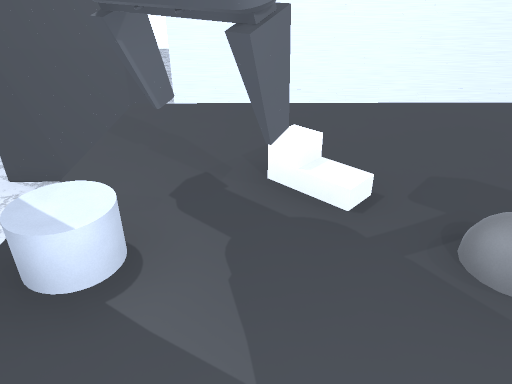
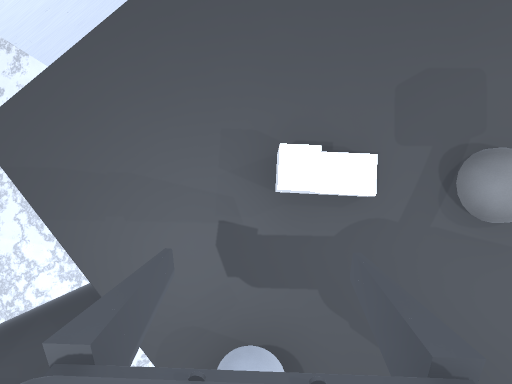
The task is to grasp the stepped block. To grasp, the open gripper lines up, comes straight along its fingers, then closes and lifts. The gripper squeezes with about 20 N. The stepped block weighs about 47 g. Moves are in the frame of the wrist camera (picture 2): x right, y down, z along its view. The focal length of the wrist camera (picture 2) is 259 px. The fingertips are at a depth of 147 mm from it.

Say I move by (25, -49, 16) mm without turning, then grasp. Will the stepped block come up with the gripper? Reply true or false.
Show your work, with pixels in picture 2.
Open fingertips: (221, 177) and (382, 179)
Their height above the table: 43 mm
Way in: clear.
Between the pads: nothing. They close 4 mm short of it.
Answer: false

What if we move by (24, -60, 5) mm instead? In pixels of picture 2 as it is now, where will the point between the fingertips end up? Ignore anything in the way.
(302, 157)

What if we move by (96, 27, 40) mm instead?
(393, 285)

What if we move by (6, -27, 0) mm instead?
(272, 214)

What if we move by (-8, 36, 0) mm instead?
(247, 326)

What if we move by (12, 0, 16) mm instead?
(280, 256)
